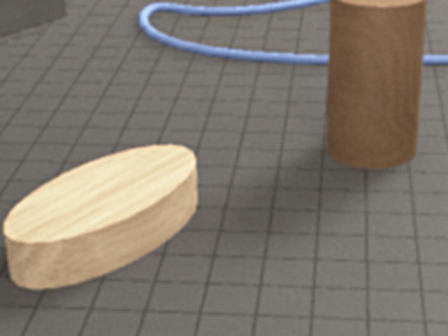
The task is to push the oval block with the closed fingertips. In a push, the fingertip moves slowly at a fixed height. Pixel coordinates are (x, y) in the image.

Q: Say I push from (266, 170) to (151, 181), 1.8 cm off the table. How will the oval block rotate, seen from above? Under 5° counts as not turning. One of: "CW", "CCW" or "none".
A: CCW

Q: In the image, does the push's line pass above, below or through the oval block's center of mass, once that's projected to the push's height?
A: Above it

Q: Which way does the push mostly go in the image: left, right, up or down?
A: left
